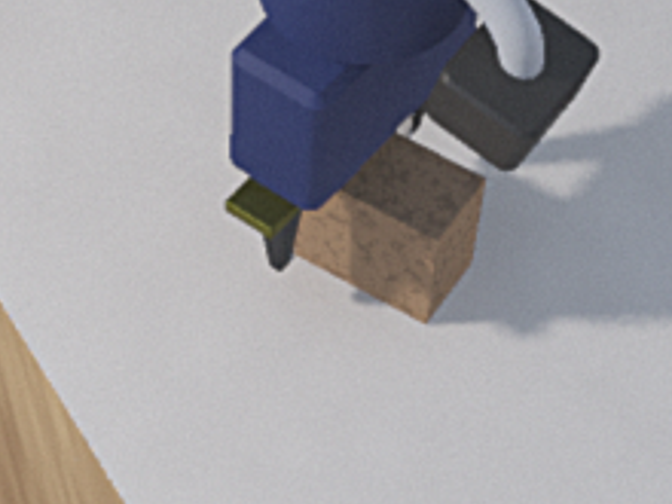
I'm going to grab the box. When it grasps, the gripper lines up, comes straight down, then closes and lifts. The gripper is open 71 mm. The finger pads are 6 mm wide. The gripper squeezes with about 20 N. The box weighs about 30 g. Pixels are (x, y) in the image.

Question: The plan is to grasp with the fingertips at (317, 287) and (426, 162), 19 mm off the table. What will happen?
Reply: It's held firmly, and lifts cleanly.
